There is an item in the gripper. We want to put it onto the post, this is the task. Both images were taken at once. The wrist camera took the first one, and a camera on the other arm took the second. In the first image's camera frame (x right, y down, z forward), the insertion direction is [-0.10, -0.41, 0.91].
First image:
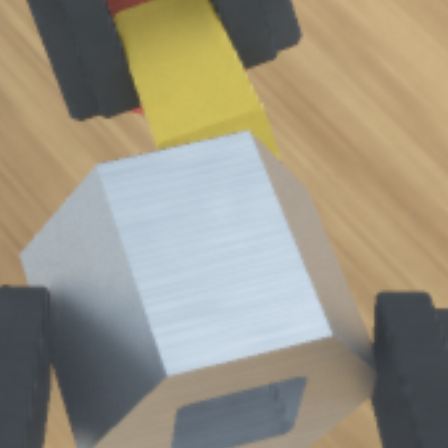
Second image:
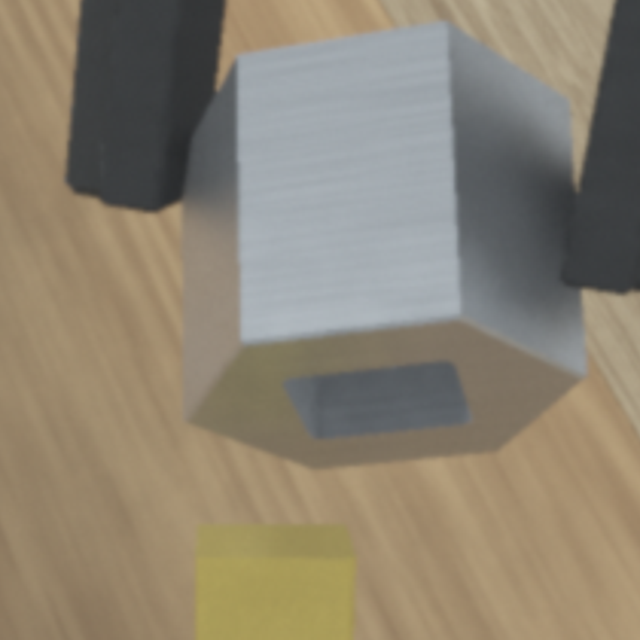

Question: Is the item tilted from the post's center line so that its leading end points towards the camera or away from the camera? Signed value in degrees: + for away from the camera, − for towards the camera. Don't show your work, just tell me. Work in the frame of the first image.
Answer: -31
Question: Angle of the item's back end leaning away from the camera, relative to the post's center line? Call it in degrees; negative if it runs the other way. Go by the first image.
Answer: 31
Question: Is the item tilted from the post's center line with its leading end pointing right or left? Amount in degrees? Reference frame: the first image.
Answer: left, 1°
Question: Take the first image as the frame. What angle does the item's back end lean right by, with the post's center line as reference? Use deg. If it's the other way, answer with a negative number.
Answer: 1
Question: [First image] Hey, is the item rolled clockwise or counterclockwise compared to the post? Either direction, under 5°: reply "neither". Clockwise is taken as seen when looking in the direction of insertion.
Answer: clockwise
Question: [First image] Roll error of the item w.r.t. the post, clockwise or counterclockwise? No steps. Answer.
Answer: clockwise
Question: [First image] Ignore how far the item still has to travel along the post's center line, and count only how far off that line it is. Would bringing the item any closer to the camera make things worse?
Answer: Yes
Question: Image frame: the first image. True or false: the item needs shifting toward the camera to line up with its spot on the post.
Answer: False
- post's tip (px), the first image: [225, 173]
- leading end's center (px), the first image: [164, 218]
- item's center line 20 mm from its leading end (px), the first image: [224, 386]
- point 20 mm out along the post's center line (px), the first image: [261, 261]
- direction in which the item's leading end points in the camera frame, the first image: [-0.27, -0.79, 0.56]
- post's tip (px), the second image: [273, 540]
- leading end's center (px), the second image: [379, 402]
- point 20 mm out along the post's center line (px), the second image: [277, 293]
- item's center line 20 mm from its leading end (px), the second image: [371, 171]
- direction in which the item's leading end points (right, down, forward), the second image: [-0.01, 0.97, -0.26]
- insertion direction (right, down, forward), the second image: [0.01, 0.96, 0.28]
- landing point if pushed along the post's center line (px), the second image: [374, 551]
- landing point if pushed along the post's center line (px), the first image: [148, 167]
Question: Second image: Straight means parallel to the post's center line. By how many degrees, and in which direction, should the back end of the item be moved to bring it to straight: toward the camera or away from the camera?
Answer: 31°, toward the camera
